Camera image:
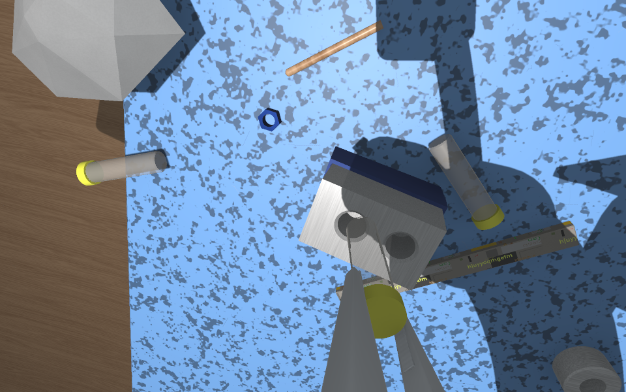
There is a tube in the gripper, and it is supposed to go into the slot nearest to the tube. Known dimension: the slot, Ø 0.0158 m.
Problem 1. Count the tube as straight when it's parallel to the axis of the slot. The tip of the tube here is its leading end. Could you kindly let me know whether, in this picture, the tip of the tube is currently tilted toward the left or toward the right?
The tip is tilted toward the left.

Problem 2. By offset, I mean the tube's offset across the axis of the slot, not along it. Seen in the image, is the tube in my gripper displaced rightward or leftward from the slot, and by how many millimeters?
Rightward, 5.3 mm

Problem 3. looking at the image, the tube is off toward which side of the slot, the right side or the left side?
the right side

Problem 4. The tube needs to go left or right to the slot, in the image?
Left

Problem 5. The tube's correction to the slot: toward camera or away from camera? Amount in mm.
Away from camera, 7.6 mm.
